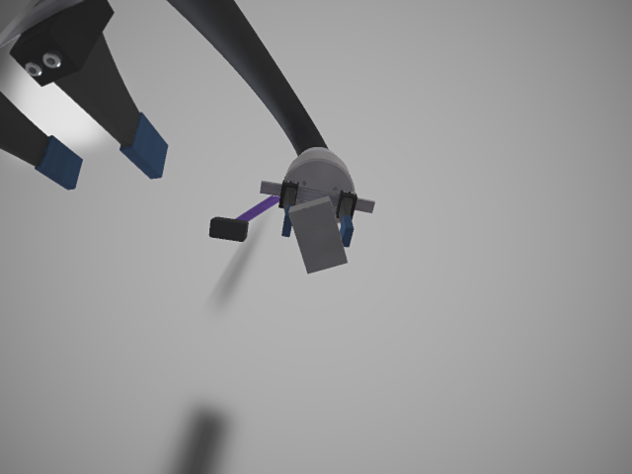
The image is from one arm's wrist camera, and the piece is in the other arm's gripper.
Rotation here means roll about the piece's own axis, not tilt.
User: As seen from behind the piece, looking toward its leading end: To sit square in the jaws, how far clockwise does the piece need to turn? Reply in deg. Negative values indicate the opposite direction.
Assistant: -27
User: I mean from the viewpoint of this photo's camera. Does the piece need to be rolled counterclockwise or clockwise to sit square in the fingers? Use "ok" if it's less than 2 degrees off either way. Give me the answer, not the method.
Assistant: clockwise
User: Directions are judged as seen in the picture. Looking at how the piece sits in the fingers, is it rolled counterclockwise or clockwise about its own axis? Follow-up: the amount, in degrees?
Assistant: 27 degrees counterclockwise
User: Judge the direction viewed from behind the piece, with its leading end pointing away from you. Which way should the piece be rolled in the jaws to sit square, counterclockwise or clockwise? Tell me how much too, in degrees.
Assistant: 27 degrees counterclockwise
